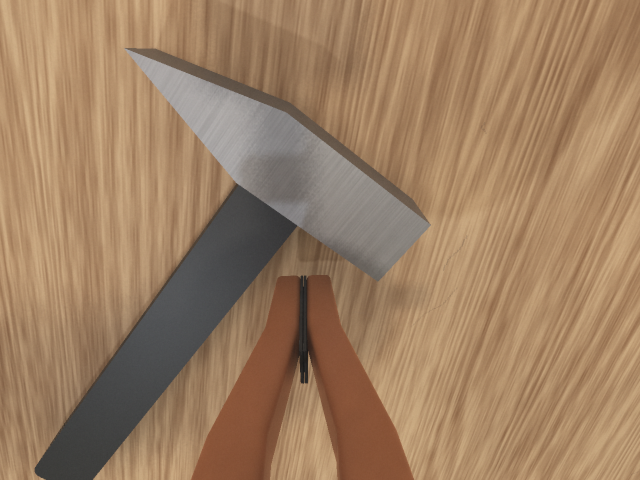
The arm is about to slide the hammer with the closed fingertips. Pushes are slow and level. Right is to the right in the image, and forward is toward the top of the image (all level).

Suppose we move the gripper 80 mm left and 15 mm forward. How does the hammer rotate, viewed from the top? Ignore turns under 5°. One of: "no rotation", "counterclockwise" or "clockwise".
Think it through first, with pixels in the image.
The push goes from (304, 290) to (46, 253).
In the image, it goes mostly left.
The center of mass is at (288, 191). Projected to the push's height, it's at (287, 195).
The push's line passes below the center of mass.
Pushing left, below the center of mass, turns it clockwise.
Answer: clockwise

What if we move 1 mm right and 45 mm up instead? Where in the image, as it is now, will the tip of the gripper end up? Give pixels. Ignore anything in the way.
(307, 389)
